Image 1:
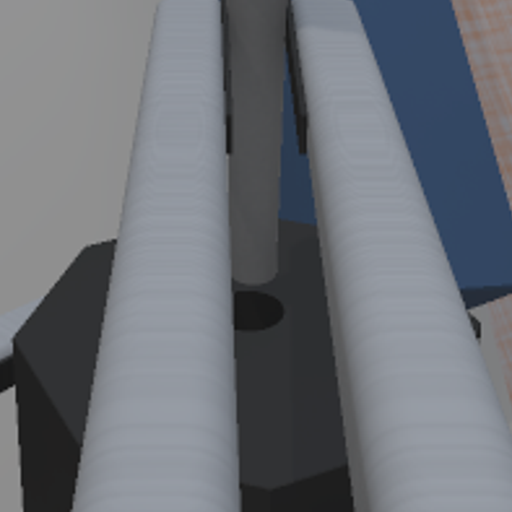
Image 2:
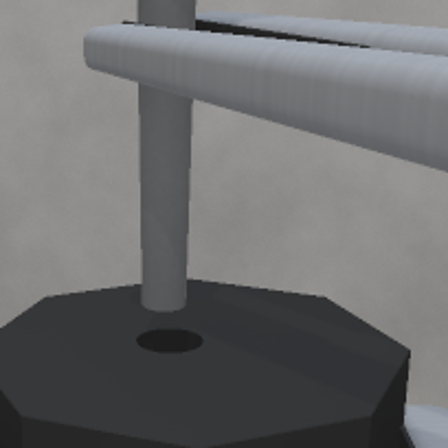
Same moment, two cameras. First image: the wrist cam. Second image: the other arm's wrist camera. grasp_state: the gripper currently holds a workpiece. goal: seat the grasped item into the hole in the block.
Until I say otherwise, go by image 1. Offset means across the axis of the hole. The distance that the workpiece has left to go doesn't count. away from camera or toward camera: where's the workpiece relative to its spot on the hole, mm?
away from camera, 2 mm
